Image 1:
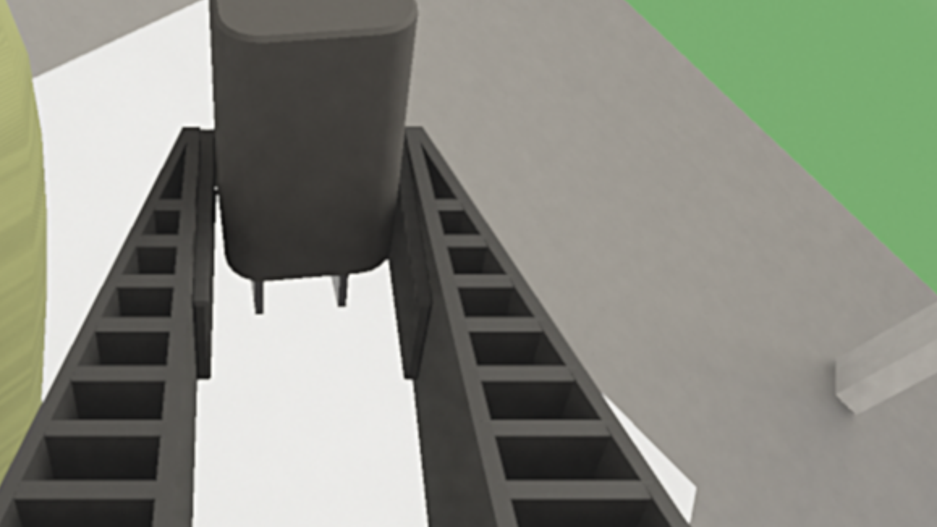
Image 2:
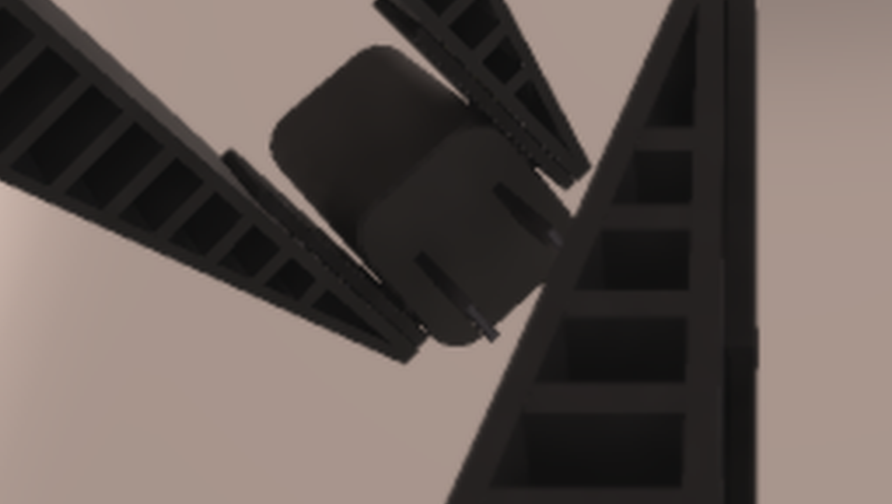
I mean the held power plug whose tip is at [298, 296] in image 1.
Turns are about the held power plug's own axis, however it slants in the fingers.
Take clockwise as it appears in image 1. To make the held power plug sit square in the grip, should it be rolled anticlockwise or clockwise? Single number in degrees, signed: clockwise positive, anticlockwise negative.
+6
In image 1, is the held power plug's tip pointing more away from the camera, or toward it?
Away
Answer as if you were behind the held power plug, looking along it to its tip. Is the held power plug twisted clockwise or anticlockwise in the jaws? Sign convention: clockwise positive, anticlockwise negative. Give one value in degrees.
-6
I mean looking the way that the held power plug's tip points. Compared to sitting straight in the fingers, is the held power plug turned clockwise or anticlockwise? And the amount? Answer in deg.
6° anticlockwise
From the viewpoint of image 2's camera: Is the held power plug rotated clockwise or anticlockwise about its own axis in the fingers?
Clockwise
